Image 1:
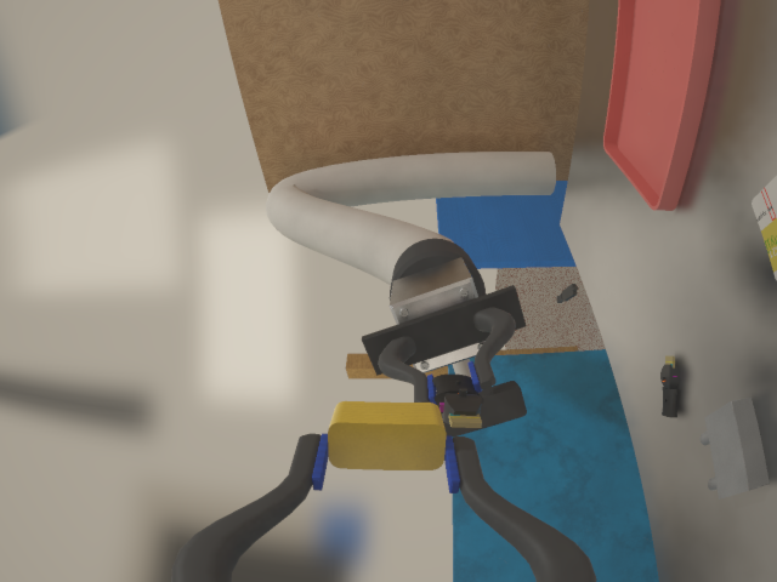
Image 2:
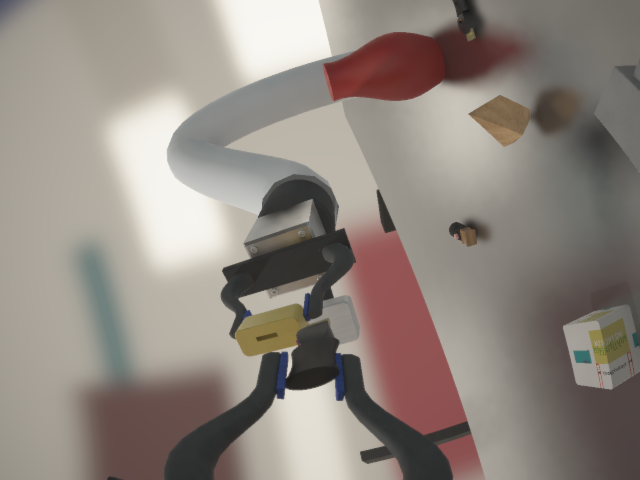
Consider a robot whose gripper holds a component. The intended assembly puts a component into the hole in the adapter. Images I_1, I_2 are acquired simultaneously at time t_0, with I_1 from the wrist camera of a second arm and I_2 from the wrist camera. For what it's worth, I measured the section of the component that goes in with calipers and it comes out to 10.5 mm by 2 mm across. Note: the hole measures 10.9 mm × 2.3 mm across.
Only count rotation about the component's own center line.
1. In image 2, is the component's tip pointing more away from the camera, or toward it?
Away
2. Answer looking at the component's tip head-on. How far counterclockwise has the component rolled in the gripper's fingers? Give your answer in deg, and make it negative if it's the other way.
-24
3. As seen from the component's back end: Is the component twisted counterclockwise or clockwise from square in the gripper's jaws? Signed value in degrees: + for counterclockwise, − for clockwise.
24
